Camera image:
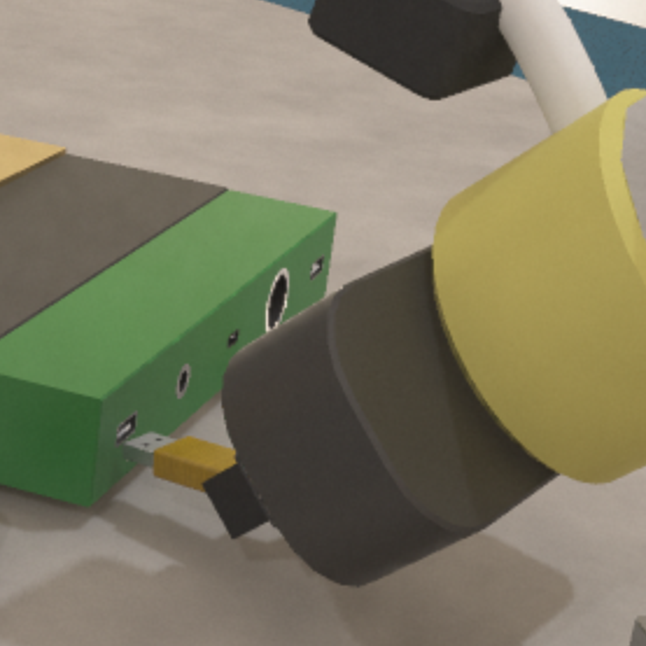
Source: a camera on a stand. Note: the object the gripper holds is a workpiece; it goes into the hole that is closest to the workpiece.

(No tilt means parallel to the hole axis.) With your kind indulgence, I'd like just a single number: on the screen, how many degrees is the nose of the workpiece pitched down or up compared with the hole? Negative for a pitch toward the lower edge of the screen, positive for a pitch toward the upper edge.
+2°
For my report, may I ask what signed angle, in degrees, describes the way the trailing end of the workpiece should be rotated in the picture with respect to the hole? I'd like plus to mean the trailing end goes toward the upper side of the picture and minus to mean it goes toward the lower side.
+2°
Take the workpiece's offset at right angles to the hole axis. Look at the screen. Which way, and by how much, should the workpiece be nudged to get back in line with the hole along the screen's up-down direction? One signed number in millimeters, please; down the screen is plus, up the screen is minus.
-4 mm
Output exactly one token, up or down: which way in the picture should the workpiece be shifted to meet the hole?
up
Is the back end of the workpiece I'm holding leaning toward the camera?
Yes.
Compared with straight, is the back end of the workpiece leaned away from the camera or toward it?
Toward the camera
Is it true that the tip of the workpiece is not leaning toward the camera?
Yes
